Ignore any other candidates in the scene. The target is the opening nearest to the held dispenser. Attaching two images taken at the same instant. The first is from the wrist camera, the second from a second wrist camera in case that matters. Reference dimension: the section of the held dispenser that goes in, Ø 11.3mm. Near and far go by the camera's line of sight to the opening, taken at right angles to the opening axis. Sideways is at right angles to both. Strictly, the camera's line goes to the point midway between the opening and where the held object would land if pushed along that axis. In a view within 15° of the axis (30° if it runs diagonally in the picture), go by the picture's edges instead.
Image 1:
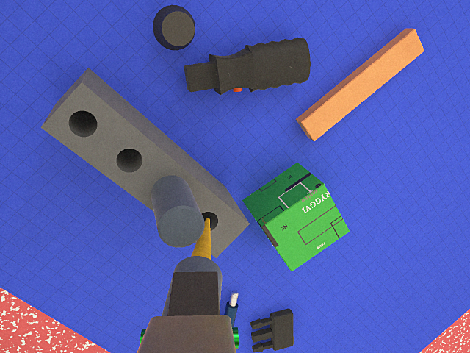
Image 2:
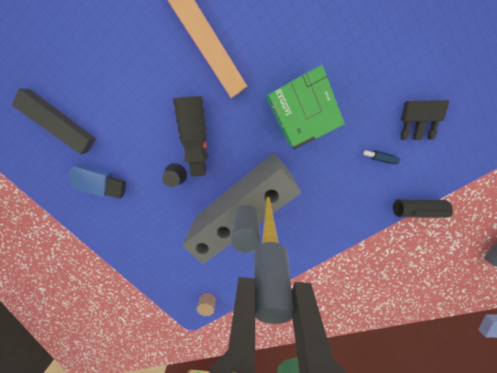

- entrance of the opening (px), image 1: (207, 222)
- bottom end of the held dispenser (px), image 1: (207, 219)
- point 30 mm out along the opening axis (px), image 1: (220, 251)
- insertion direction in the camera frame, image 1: [-0.27, -0.36, 0.89]
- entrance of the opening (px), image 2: (271, 196)
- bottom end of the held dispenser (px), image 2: (268, 198)
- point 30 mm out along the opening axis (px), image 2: (275, 214)
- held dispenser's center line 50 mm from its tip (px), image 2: (270, 252)
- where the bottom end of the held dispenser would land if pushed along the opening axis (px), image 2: (267, 196)
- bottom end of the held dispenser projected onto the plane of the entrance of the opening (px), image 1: (206, 217)

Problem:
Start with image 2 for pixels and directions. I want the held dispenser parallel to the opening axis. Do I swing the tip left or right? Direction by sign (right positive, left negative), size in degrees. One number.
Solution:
-5

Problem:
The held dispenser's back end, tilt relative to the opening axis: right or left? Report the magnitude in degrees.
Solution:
left, 5 deg

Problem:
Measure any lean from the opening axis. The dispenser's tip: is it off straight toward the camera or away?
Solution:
Toward, by 16°.

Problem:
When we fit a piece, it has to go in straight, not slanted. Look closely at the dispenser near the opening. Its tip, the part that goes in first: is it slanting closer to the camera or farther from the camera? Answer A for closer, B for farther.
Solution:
A
